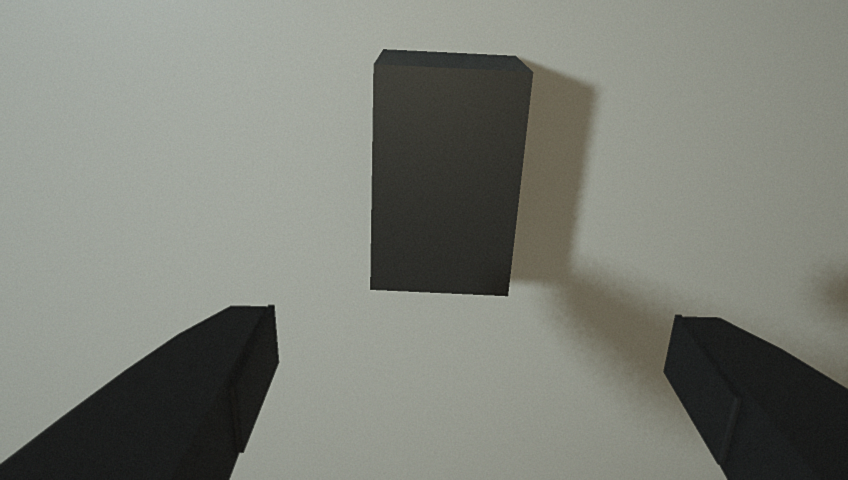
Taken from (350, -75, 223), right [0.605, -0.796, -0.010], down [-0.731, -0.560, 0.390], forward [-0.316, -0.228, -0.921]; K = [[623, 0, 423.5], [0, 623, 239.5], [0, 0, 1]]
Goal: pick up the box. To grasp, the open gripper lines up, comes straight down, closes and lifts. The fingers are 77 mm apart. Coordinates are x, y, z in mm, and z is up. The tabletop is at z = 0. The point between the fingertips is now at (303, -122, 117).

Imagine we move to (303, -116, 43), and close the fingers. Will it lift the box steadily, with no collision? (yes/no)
no

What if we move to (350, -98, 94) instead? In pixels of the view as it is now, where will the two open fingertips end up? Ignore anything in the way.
(324, 48) and (710, 57)

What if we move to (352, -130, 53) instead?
(453, 101) and (738, 108)
